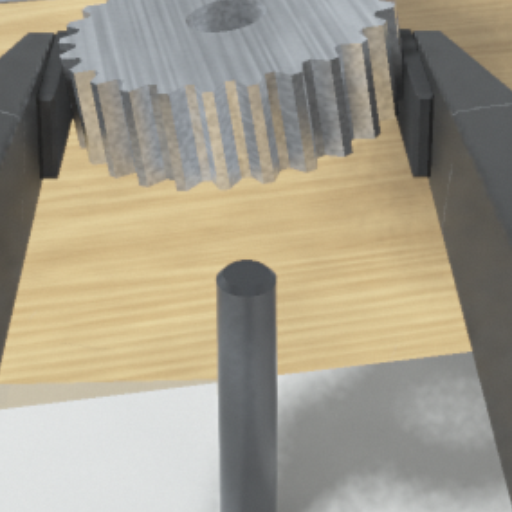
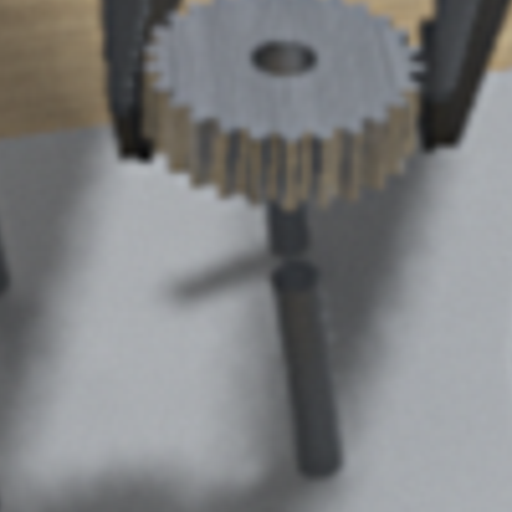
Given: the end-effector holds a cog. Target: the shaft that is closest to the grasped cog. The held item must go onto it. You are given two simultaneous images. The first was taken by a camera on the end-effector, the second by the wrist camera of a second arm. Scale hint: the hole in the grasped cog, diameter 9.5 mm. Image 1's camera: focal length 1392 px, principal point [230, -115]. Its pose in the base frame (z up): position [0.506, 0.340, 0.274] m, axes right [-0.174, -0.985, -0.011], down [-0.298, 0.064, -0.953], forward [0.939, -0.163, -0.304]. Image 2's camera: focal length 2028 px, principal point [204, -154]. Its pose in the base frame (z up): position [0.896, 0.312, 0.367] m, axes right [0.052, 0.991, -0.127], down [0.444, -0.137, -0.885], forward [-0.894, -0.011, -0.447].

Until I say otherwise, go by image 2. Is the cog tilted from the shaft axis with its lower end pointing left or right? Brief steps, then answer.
Lower end at [281, 124]
10 mm back along its center line: [283, 66]
If it were straight, that would be at [273, 66]
The difference has a component of 10.1 px right
At about 7.06 px/mm, that's 10.1 / 7.06 = 1.4 mm
Its tail end leans asin(1.4 / 10) = 8° that way, so its lower end points left
Answer: Left
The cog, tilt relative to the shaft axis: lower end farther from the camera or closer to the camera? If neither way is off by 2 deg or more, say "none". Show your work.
If it were straight, the cog would be seen about 55° from end-on
It's seen about 54° from end-on
Its tail end leans 55 - 54 = 1° closer to the camera, so its lower end points farther from the camera
Answer: none
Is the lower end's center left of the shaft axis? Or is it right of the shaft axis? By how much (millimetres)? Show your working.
Lower end at [281, 124], shaft at [295, 272]
Gap along the axis ≈ 24.9 mm
Pushed straight on, it lands at [299, 261]
Its miss has a component of 5.7 px right
Scale that way ≈ 6.72 px/mm
Offset = 5.7 / 6.72 = 0.8 mm
Answer: 0.8 mm right
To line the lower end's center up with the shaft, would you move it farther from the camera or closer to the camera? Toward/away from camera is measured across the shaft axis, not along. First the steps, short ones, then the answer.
Image 2: lower end at [281, 124], shaft at [295, 272]
Image 1: lower end at [241, 103], shaft at [246, 273]
Let g be the gap along the axis, d the offset away from image 2's camera, and s the offset to the right in image 2
s ≈ 0.8 mm
In image 2 it looks 20.9 mm out along the axis: 0.78 g + 0.62 d = 20.9
In image 1 it looks 19.4 mm out along the axis: 0.84 g - 0.54 d - 0.09 s = 19.4
Solving: g = 24.8 mm, d = 2.5 mm
Answer: Closer
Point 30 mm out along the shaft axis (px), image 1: [244, 54]
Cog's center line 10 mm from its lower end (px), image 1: [228, 26]
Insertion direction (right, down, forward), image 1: [0.01, 0.95, 0.30]
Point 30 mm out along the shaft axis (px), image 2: [272, 105]
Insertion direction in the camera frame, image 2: [0.13, 0.89, 0.45]
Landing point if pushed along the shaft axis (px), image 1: [243, 284]
